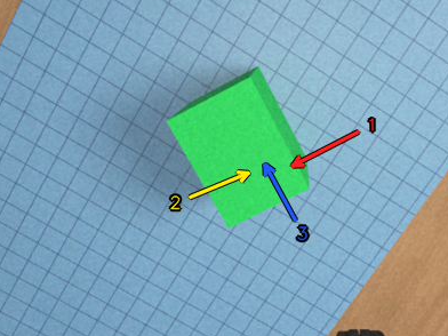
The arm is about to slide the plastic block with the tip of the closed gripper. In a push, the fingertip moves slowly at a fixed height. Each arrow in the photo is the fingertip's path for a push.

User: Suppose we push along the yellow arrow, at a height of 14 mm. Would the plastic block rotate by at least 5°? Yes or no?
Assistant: Yes
